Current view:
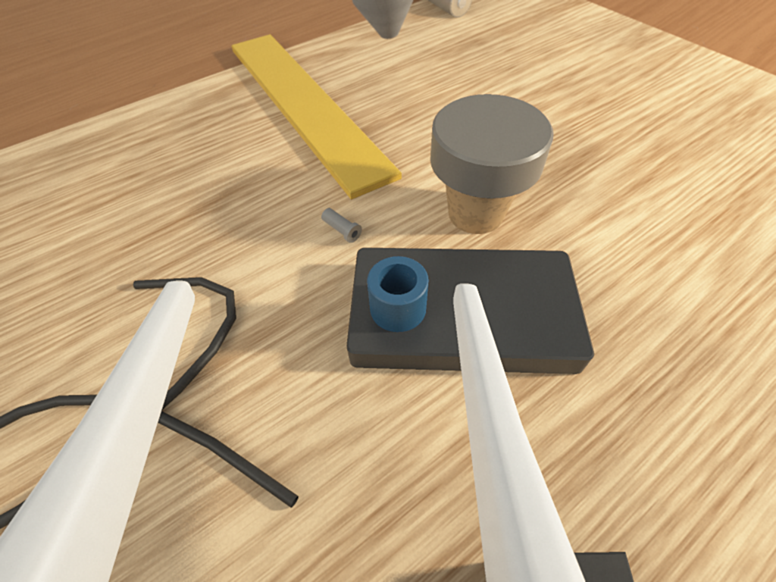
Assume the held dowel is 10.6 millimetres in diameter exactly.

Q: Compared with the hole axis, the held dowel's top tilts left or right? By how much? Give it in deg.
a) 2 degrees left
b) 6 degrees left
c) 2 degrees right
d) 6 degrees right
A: b
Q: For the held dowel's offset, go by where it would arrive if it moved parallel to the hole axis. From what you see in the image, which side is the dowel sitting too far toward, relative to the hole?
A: The left
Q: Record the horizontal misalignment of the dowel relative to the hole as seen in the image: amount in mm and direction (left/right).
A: 1.0 mm left
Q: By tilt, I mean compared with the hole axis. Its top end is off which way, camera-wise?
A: Toward the camera.
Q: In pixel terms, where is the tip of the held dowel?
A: [389, 33]
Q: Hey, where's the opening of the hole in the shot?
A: [397, 278]
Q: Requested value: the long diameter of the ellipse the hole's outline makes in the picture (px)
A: 39 px
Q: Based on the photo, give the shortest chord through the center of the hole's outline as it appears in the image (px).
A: 31 px
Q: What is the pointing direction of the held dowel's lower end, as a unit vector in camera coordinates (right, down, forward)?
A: [0.14, 0.51, 0.85]
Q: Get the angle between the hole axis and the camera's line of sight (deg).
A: 37 degrees
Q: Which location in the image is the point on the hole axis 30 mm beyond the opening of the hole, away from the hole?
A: [396, 206]
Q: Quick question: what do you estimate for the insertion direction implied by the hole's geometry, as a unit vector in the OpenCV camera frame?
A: [0.03, 0.58, 0.81]
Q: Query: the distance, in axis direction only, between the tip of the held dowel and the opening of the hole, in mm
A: 71.4 mm
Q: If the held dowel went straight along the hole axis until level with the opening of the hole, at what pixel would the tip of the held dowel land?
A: [394, 280]
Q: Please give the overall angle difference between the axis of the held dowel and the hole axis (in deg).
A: 8 degrees
